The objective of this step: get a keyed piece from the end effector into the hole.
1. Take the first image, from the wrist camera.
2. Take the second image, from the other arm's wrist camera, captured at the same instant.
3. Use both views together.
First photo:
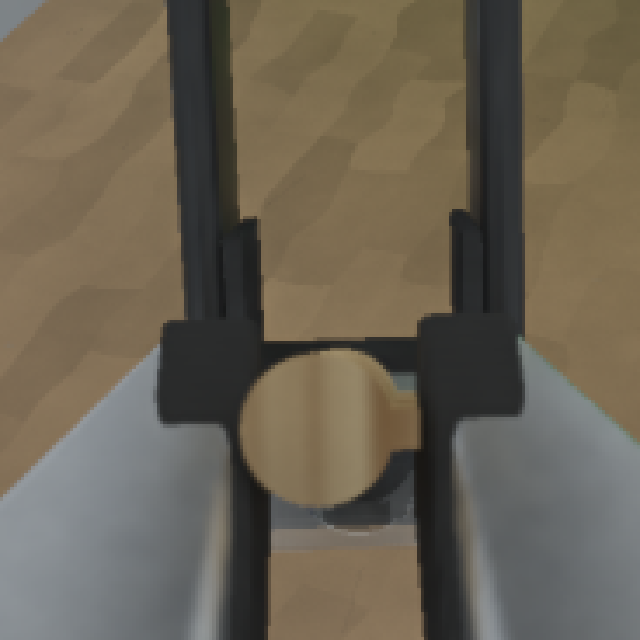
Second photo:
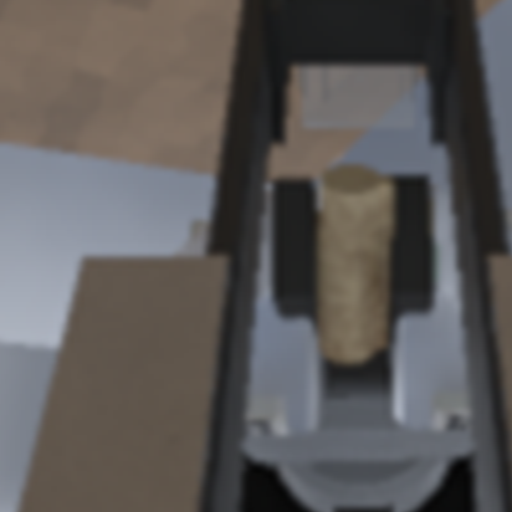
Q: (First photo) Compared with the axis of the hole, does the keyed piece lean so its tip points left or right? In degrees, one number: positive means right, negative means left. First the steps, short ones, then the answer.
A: Tip at (341, 407)
20 mm back along its center line: (326, 421)
If it were straight, that would be at (335, 471)
The difference has a component of 9.4 px left
At about 15.04 px/mm, that's 9.4 / 15.04 = 0.6 mm
Its tail end leans asin(0.6 / 20) = 2° that way, so its tip points right
So: 2

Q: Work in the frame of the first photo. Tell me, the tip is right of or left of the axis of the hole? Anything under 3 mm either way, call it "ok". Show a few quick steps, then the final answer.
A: Tip at (341, 407), hole at (359, 475)
Gap along the axis ≈ 8.3 mm
Pushed straight in, it lands at (342, 386)
Its miss has a component of 16.4 px left
Scale that way ≈ 11.63 px/mm
Offset = 16.4 / 11.63 = 1.4 mm
So: ok

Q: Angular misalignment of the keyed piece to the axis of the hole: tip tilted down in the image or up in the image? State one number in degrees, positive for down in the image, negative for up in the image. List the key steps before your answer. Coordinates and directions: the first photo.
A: Tip at (341, 407)
20 mm back along its center line: (326, 421)
If it were straight, that would be at (335, 471)
The difference has a component of 48.3 px up in the image
At about 14.61 px/mm, that's 48.3 / 14.61 = 3.3 mm
Its tail end leans asin(3.3 / 20) = 9° that way, so its tip points down in the image
So: 9

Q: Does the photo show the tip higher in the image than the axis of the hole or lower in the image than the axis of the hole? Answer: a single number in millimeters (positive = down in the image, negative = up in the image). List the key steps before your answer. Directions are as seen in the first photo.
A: Tip at (341, 407), hole at (359, 475)
Gap along the axis ≈ 8.3 mm
Pushed straight in, it lands at (342, 386)
Its miss has a component of 89.2 px up in the image
Scale that way ≈ 11.32 px/mm
Offset = 89.2 / 11.32 = 7.9 mm
So: -7.9

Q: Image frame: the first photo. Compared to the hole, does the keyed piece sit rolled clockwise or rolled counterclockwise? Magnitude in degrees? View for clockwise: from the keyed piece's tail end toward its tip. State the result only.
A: clockwise, 1 degree

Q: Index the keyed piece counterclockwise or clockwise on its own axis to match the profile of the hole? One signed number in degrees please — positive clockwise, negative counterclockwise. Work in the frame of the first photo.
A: -1

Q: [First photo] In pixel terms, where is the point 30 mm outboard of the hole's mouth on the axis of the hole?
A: (356, 591)

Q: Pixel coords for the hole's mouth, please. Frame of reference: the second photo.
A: (358, 101)

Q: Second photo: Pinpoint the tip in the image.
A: (350, 178)

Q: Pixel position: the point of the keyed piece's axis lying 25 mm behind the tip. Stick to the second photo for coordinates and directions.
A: (347, 321)

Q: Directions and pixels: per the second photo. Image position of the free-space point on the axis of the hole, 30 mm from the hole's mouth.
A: (358, 253)

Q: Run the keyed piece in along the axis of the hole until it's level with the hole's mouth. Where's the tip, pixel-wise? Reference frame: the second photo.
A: (350, 133)

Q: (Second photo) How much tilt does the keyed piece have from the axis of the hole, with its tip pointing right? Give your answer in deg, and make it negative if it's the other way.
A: 1

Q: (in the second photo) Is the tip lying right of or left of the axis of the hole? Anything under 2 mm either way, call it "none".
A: none

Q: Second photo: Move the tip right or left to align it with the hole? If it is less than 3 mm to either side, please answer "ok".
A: ok
